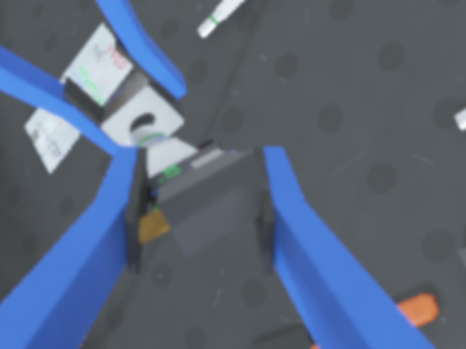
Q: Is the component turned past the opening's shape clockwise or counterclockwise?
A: clockwise
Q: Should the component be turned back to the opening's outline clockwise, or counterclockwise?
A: counterclockwise
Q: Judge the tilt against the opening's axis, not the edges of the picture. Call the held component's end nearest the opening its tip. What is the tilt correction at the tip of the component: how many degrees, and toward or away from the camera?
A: 13.9° toward the camera
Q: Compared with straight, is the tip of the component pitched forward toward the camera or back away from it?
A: The tip is pitched back away from the camera.
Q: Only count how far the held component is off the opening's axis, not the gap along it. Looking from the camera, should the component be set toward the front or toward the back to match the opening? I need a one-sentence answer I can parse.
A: It should be set toward the back.
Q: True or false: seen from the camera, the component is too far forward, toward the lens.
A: True
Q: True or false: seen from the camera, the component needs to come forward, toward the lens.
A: False
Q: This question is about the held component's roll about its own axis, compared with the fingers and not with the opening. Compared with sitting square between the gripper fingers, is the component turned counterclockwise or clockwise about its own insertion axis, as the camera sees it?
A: Counterclockwise
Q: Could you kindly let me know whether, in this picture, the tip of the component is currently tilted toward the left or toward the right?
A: The tip is tilted toward the left.
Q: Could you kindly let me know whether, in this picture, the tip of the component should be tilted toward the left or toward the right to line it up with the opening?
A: The tip should be tilted toward the right.
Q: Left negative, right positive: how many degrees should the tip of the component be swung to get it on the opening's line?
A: 12.9°
